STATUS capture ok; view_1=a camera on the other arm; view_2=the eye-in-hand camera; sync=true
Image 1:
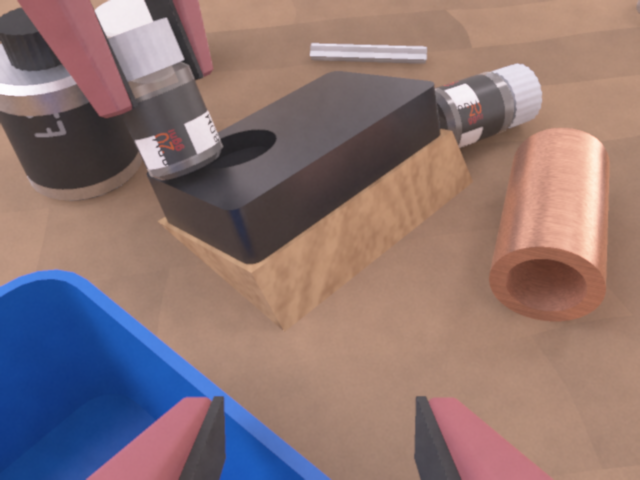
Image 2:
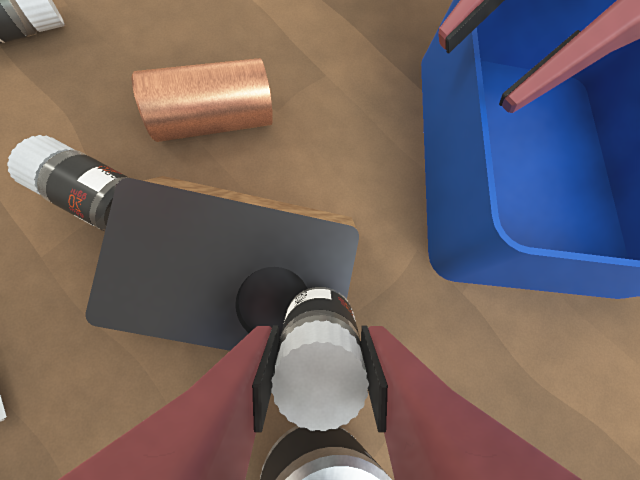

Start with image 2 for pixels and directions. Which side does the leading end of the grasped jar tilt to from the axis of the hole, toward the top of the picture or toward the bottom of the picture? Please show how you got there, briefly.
Leading end at (320, 317)
30 mm back along its center line: (320, 361)
If it were straight, that would be at (329, 340)
The difference has a component of 21.1 px toward the bottom of the picture
At about 3.8 px/mm, that's 21.1 / 3.8 = 5.6 mm
Its rear end leans asin(5.6 / 30) = 11° that way, so its leading end points toward the top of the picture
Answer: Up
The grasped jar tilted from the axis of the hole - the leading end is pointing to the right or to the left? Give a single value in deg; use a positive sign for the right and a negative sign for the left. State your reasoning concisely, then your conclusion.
Leading end at (320, 317)
30 mm back along its center line: (320, 361)
If it were straight, that would be at (329, 340)
The difference has a component of 9.0 px to the left
At about 3.75 px/mm, that's 9.0 / 3.75 = 2.4 mm
Its rear end leans asin(2.4 / 30) = 5° that way, so its leading end points to the right
Answer: 5
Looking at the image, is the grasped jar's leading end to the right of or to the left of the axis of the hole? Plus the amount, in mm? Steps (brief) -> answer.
Leading end at (320, 317), hole at (273, 304)
Gap along the axis ≈ 2.1 mm
Pushed straight in, it lands at (319, 315)
Its miss has a component of 46.2 px to the right
Scale that way ≈ 2.76 px/mm
Offset = 46.2 / 2.76 = 16.7 mm
Answer: 16.7 mm right
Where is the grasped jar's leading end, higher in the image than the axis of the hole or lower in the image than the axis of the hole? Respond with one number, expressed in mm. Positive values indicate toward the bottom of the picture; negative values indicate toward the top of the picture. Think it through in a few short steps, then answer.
Leading end at (320, 317), hole at (273, 304)
Gap along the axis ≈ 2.1 mm
Pushed straight in, it lands at (319, 315)
Its miss has a component of 12.5 px toward the bottom of the picture
Scale that way ≈ 2.77 px/mm
Offset = 12.5 / 2.77 = 4.5 mm
Answer: 4.5
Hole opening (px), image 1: (236, 148)
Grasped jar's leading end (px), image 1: (189, 166)
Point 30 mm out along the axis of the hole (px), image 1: (205, 57)
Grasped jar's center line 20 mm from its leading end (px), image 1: (161, 104)
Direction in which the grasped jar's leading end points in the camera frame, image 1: [0.33, 0.87, 0.37]
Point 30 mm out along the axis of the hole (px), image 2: (266, 322)
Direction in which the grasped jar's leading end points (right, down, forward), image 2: [0.00, -0.15, 0.99]
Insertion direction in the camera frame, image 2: [-0.08, 0.03, 1.00]
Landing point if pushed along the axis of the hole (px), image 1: (191, 172)
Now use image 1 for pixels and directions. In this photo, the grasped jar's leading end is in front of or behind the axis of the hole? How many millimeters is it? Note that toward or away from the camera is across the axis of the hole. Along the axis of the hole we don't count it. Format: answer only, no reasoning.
6.6 mm in front
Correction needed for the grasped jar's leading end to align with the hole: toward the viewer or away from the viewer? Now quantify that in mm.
6.6 mm away
